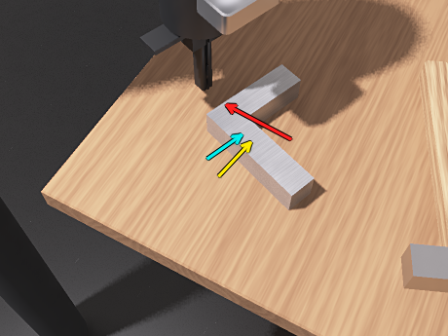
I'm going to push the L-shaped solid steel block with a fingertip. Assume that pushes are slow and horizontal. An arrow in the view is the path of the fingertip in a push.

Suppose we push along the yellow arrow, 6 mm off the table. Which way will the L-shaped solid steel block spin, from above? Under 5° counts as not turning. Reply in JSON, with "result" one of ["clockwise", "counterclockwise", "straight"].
{"result": "straight"}
